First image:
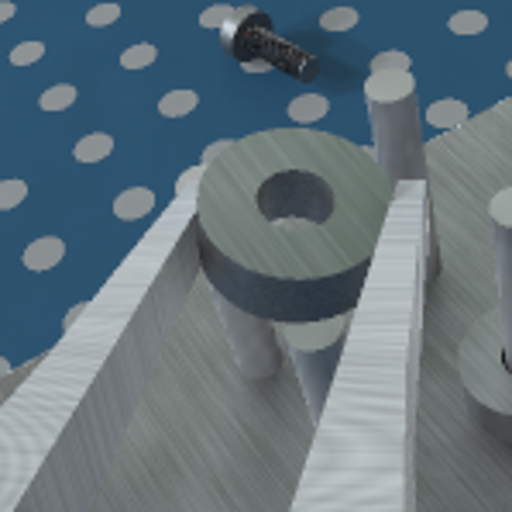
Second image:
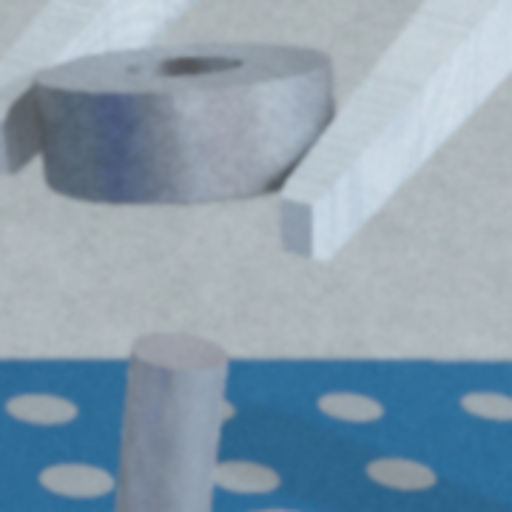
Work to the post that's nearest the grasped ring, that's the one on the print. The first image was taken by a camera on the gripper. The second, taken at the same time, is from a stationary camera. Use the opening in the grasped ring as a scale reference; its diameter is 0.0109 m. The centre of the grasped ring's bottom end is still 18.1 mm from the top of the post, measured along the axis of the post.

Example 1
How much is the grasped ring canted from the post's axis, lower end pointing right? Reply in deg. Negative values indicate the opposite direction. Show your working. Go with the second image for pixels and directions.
Lower end at [193, 173]
10 mm back along its center line: [183, 66]
If it were straight, that would be at [204, 69]
The difference has a component of 21.3 px left
At about 11.04 px/mm, that's 21.3 / 11.04 = 1.9 mm
Its top leans asin(1.9 / 10) = 11° that way, so its lower end points right
So: 11
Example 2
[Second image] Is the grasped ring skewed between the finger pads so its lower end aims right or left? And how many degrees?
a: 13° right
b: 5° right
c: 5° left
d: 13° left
a
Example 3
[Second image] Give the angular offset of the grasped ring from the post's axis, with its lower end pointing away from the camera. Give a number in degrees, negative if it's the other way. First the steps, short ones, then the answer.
If it were straight, the grasped ring would be seen about 72° from end-on
It's seen about 79° from end-on
Its top leans 79 - 72 = 7° away from the camera, so its lower end points toward the camera
So: -7
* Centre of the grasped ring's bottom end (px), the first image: [293, 246]
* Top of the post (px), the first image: [313, 326]
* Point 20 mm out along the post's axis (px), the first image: [288, 239]
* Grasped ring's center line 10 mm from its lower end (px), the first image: [295, 199]
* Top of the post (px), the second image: [179, 351]
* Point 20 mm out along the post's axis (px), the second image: [200, 154]
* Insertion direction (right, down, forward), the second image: [-0.17, 0.89, 0.43]
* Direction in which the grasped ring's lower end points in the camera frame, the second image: [0.03, 0.93, 0.36]
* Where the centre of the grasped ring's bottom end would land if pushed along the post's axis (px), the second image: [175, 351]
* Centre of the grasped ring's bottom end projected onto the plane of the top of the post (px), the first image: [315, 324]
